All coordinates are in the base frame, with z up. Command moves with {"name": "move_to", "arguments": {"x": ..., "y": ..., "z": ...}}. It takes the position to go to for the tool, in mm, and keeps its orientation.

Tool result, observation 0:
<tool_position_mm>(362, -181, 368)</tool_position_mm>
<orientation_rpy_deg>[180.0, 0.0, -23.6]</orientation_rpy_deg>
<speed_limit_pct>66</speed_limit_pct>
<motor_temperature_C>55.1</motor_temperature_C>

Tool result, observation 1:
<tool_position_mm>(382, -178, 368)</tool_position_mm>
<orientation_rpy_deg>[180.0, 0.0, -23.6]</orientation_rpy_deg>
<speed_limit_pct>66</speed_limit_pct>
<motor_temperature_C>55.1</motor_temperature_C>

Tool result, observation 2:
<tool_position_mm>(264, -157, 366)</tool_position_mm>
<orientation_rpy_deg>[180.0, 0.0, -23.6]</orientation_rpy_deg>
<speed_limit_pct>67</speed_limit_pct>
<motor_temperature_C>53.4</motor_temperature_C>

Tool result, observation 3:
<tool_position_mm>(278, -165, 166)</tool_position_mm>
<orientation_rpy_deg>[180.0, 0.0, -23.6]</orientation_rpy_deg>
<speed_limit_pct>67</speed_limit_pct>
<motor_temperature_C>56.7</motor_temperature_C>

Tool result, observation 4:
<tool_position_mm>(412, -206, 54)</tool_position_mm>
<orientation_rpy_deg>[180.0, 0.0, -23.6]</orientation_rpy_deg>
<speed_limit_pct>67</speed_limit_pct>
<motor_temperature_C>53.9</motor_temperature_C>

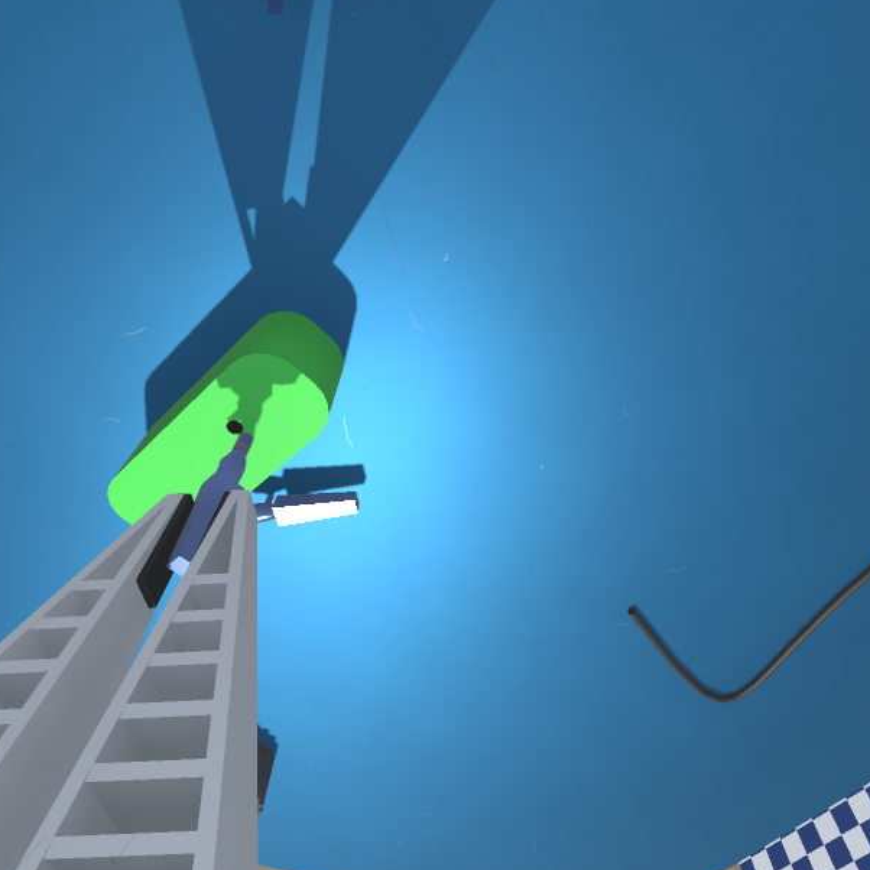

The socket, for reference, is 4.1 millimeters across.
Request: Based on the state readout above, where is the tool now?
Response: (412, -206, 54)
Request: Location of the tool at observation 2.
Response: (264, -157, 366)
